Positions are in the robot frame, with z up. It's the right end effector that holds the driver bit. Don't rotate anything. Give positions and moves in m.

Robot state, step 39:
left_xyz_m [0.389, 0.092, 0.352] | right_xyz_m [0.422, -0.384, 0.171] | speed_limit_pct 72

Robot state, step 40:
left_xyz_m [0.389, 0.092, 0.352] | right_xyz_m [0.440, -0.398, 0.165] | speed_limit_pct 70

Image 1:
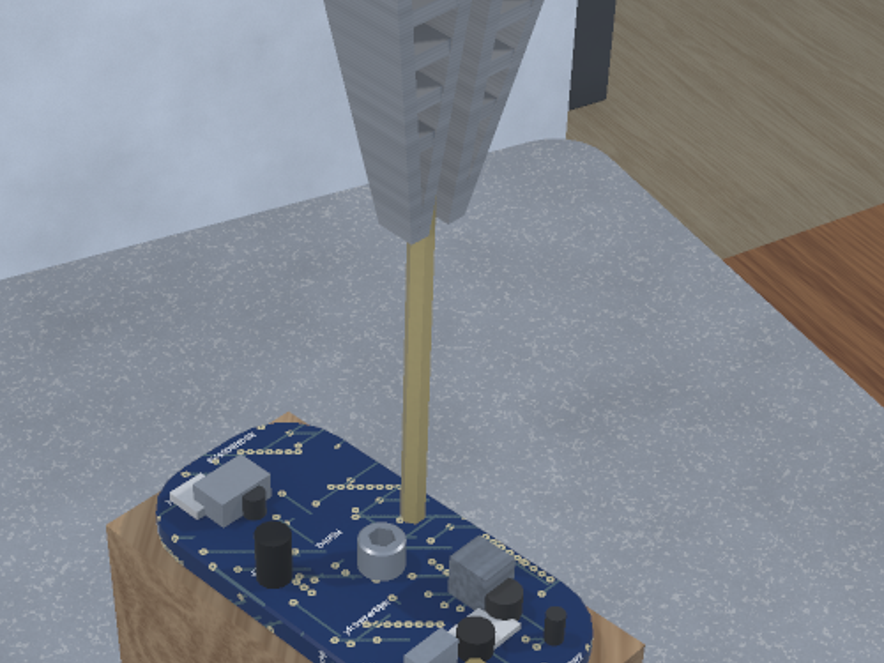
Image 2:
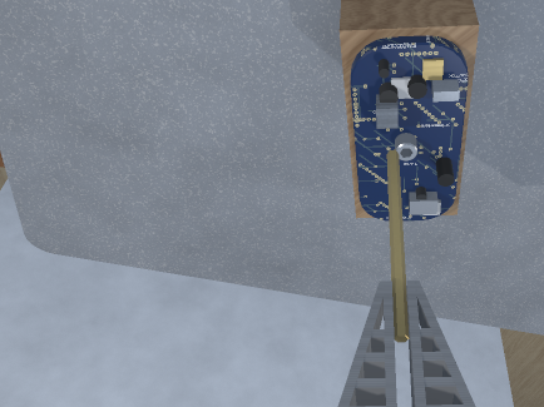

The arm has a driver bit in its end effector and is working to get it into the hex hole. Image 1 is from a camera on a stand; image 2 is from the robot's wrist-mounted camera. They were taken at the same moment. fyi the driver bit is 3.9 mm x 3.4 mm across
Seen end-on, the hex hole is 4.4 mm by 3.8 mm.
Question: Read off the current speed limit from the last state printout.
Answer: 70%
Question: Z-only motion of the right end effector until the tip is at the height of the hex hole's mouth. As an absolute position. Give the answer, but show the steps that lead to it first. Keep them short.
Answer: Now at [0.440, -0.398, 0.165]
Move by [0.000, 0.000, -0.003]
x: 0.440 + 0.000 = 0.440
y: -0.398 + 0.000 = -0.398
z: 0.165 - 0.003 = 0.162
Answer: [0.440, -0.398, 0.162]
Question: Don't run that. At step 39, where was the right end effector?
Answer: [0.422, -0.384, 0.171]
